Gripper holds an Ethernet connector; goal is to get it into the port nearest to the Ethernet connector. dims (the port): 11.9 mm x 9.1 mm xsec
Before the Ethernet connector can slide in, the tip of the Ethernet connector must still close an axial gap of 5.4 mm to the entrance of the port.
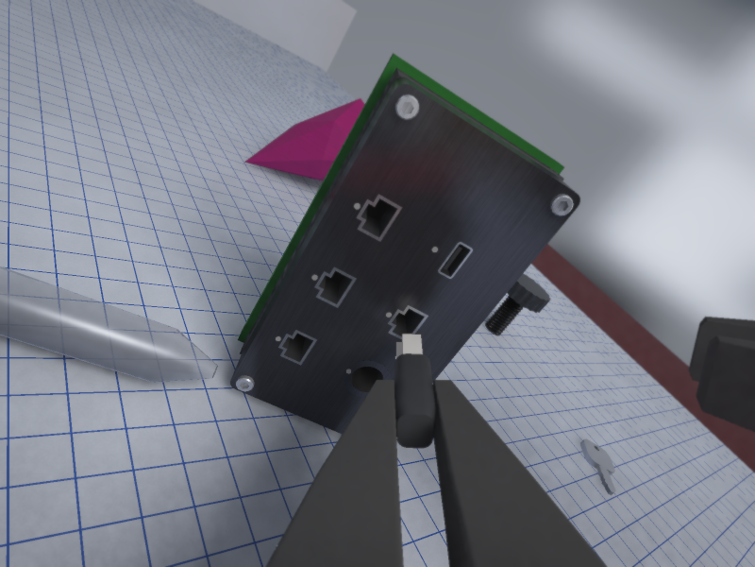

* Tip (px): (411, 347)
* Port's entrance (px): (408, 324)
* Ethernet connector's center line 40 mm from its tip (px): (414, 417)
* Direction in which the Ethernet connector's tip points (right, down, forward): [0.04, -0.39, 0.92]
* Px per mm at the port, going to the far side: 2.3
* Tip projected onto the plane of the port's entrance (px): (410, 339)
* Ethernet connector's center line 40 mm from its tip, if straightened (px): (419, 428)
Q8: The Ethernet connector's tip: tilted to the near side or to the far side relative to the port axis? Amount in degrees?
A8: Far side, 6 degrees
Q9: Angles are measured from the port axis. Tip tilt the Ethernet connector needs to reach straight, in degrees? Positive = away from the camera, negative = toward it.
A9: -6°
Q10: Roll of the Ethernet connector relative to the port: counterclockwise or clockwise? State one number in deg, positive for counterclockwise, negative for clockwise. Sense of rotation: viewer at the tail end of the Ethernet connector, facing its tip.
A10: 31
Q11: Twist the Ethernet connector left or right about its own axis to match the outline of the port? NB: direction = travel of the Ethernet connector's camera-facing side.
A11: Right
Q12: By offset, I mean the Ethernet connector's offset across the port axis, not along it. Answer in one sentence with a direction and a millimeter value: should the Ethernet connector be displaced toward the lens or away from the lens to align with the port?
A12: It should be displaced 6.9 mm toward the lens.
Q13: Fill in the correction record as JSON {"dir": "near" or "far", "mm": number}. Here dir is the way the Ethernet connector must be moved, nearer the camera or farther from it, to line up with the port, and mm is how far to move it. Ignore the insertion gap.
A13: {"dir": "near", "mm": 6.9}
